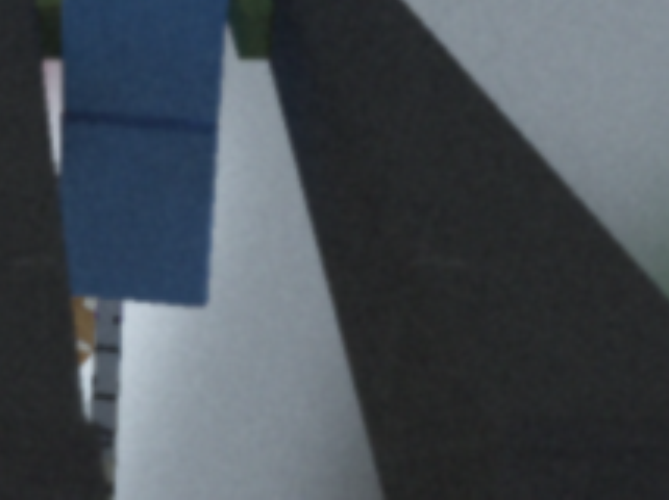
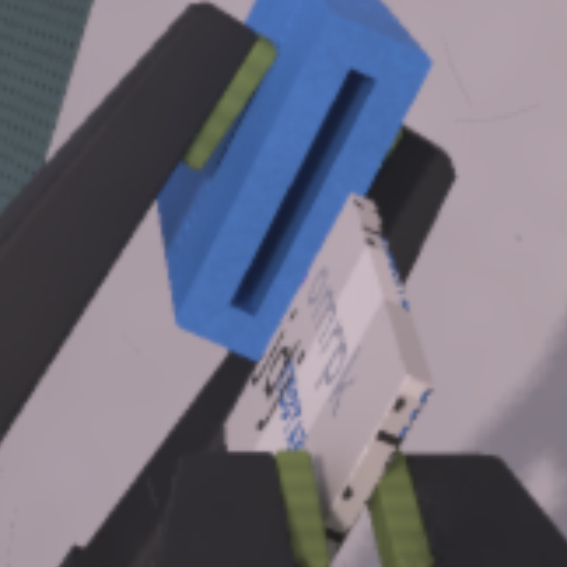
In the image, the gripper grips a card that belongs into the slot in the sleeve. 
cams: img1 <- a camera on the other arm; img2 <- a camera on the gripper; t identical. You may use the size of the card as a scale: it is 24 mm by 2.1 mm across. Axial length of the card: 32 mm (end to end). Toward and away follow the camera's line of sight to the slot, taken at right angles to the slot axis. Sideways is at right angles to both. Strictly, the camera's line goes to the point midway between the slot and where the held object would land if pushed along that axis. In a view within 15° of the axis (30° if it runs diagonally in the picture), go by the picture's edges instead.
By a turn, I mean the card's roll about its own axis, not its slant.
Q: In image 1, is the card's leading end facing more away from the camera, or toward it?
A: Toward
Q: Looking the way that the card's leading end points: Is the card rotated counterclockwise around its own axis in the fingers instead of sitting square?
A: No
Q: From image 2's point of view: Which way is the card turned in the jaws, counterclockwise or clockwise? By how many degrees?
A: Clockwise, 25°
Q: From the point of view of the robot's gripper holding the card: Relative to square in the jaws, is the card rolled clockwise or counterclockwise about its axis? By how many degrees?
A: Clockwise, 25°
